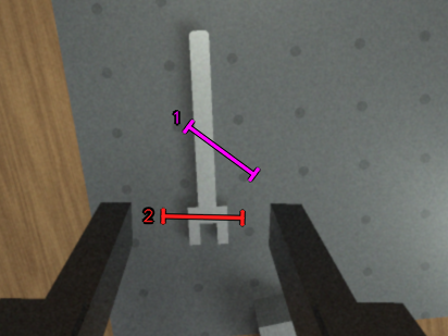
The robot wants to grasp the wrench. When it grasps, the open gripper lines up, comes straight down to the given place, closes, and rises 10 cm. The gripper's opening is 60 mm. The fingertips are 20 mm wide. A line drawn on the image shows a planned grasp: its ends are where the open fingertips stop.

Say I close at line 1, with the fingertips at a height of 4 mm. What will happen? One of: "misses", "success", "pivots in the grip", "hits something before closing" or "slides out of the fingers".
hits something before closing
